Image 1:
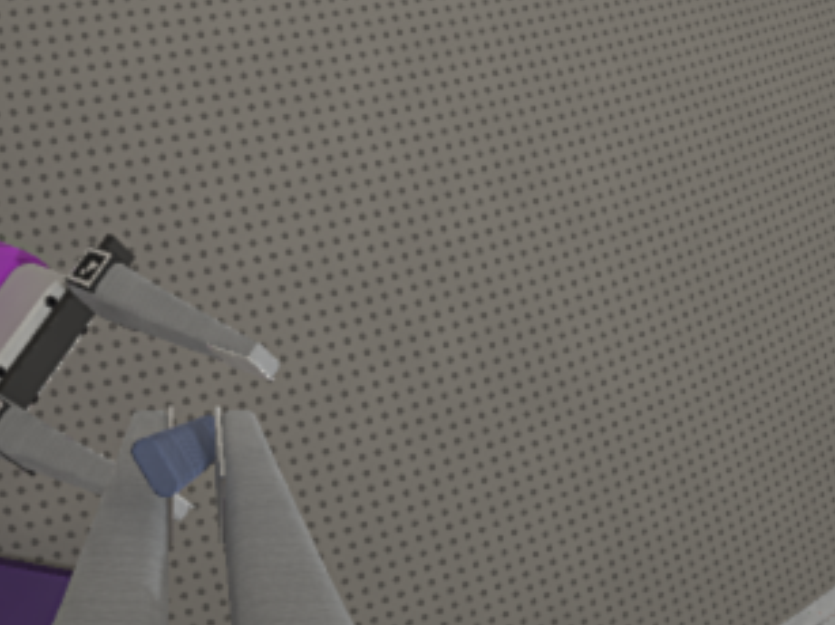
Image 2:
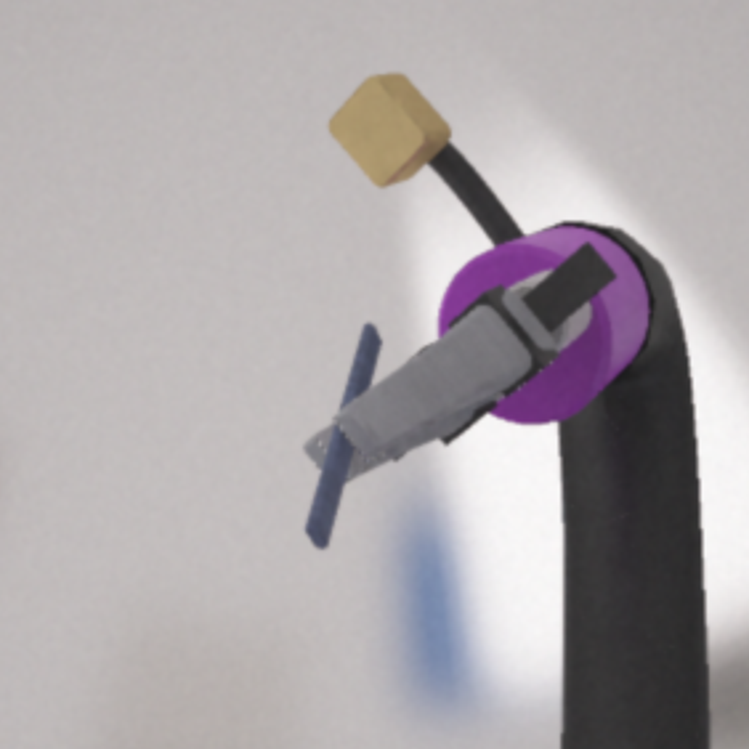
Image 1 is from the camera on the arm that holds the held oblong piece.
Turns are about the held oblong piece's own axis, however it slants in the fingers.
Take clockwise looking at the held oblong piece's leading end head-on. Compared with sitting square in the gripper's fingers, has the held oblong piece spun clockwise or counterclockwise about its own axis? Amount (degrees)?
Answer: Clockwise, 31°

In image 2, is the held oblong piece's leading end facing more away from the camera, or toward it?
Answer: Toward

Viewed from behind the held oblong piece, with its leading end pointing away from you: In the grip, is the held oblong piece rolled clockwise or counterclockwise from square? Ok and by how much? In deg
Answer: Counterclockwise, 31°
